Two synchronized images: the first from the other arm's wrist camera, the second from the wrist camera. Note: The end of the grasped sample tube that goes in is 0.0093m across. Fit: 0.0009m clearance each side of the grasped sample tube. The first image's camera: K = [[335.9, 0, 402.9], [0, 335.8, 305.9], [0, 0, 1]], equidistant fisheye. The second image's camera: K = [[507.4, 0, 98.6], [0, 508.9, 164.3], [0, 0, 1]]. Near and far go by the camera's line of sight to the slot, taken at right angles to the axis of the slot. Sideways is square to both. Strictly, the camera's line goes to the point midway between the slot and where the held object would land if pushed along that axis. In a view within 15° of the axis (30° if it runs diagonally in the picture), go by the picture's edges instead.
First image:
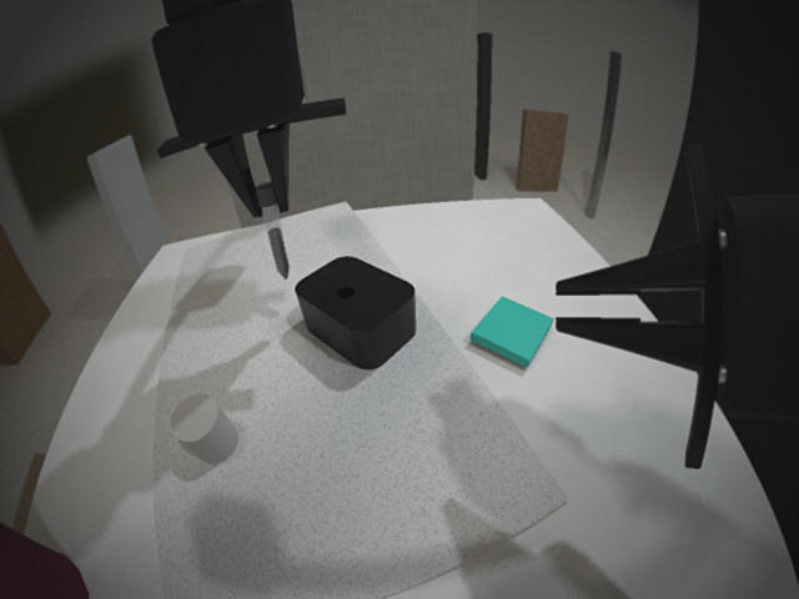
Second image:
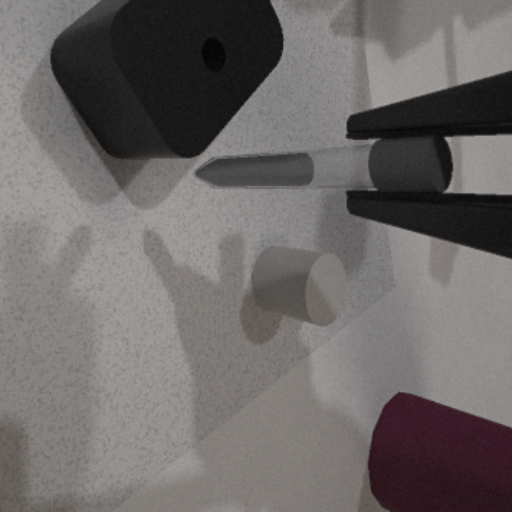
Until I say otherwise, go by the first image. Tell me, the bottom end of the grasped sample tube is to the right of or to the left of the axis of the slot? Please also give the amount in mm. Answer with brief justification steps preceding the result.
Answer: Tip at [286, 279], slot at [345, 292]
Gap along the axis ≈ 6.1 mm
Pushed straight in, it lands at [288, 286]
Its miss has a component of 53.8 px left
Scale that way ≈ 1.55 px/mm
Offset = 53.8 / 1.55 = 34.7 mm
Answer: left, 34.7 mm

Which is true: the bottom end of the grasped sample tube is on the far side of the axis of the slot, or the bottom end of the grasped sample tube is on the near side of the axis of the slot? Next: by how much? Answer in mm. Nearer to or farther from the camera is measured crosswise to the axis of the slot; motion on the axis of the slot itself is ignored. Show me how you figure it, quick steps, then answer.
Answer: The first image: tip at [286, 279], slot at [345, 292]
The second image: tip at [195, 173], slot at [215, 55]
Let g be the gap along the axis, d the offset away from the first image's camera, and s the offset to the right in the first image
s ≈ -34.6 mm
In the first image it looks 16.0 mm out along the axis: 0.79 g + 0.61 d + 0.06 s = 16.0
In the second image it looks -11.9 mm out along the axis: 0.75 g - 0.66 d + 0.06 s = -11.9
Solving: g = 6.1 mm, d = 21.8 mm
Answer: far side, 21.8 mm

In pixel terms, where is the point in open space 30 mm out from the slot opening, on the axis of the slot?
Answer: [337, 251]

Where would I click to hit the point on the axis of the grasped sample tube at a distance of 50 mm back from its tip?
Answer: [269, 209]

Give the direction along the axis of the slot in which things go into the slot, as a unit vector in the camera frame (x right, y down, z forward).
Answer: [0.05, 0.75, 0.66]

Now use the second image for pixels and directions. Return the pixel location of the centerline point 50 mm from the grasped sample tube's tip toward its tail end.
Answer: [362, 166]

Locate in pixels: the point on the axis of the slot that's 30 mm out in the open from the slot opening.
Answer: [297, 35]

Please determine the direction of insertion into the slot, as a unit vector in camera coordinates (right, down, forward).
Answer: [-0.57, 0.00, 0.82]

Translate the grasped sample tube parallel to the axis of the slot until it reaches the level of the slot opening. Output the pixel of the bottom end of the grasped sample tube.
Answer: [181, 173]

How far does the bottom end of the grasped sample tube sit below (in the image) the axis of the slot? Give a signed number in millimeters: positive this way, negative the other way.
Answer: 35.8
